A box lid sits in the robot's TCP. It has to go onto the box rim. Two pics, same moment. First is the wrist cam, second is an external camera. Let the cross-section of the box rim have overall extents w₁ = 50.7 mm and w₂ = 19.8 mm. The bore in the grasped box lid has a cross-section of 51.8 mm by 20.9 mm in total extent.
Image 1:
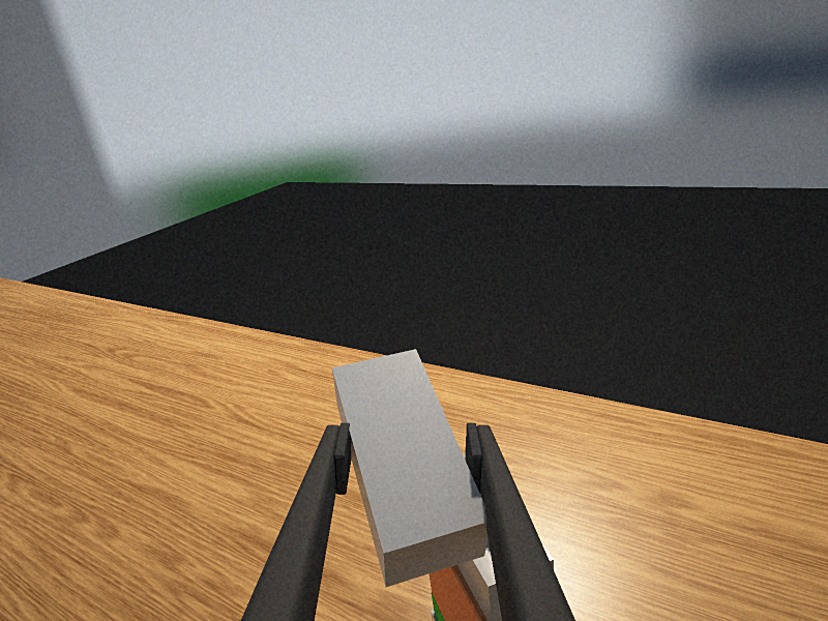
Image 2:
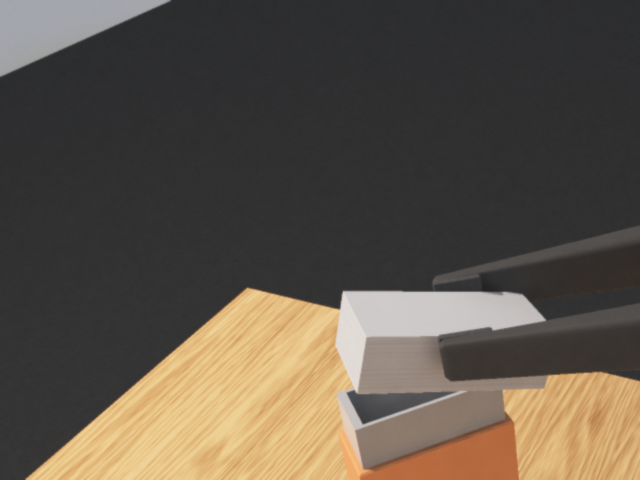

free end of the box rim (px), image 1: (479, 509)
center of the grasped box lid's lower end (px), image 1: (402, 473)
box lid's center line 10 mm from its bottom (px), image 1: (402, 453)
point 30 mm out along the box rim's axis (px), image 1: (472, 430)
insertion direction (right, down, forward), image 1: [0.12, 0.90, 0.43]
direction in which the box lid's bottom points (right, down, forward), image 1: [0.00, 0.74, 0.67]
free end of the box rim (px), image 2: (417, 386)
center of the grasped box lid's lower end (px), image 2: (437, 367)
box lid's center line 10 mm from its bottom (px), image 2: (444, 337)
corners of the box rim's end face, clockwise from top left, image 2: (336, 393), (475, 346), (501, 379), (354, 430)
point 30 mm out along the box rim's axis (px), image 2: (405, 312)
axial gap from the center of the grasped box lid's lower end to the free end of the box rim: 24 mm
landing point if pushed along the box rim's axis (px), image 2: (446, 427)
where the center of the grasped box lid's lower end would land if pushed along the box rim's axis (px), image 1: (412, 535)
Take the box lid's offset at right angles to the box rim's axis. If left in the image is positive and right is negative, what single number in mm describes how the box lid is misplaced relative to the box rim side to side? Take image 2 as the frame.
-7 mm
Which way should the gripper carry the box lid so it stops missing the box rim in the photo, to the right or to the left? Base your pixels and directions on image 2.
It should carry it to the left.
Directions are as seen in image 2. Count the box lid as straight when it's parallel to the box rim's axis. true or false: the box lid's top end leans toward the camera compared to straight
false
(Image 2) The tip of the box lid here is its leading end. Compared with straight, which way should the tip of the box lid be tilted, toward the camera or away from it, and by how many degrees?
Away from the camera, 6°
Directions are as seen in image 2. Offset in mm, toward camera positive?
21 mm
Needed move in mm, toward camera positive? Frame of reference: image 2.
-21 mm
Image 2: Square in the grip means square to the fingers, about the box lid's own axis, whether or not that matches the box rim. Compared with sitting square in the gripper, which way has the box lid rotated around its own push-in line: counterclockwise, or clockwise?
It has rotated counterclockwise, by 17 degrees.
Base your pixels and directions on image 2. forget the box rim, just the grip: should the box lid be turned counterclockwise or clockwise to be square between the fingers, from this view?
clockwise
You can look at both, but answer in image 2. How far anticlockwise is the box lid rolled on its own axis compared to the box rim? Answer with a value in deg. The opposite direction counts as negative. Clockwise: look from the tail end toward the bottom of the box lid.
-4
